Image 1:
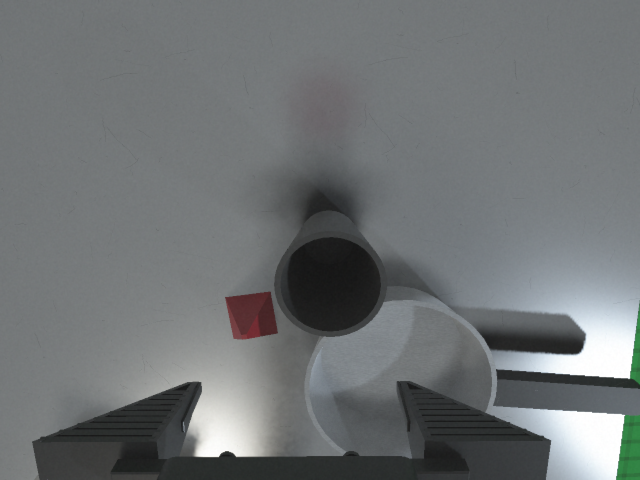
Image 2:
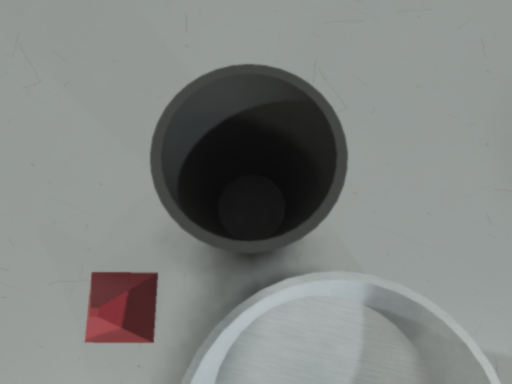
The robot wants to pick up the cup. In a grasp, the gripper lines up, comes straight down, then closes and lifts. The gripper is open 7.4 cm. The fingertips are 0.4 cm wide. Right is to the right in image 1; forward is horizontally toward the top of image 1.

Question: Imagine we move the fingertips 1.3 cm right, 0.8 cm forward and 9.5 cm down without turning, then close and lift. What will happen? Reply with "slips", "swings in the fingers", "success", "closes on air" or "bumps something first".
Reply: success

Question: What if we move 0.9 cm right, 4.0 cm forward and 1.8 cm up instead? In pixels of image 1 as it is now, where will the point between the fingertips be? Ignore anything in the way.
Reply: [323, 309]

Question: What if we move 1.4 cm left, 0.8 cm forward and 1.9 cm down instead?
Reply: [266, 344]

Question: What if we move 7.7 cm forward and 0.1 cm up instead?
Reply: [296, 184]
